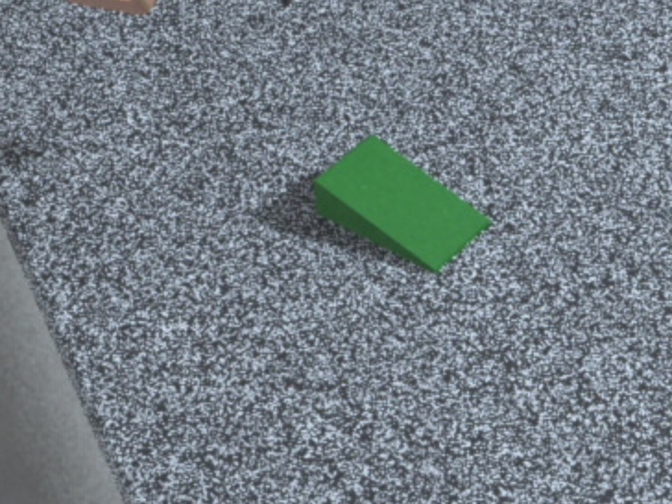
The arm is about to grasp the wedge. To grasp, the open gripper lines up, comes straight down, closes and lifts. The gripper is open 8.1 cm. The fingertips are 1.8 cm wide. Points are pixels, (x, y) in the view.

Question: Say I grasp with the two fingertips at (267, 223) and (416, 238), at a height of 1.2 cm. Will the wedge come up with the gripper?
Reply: No.
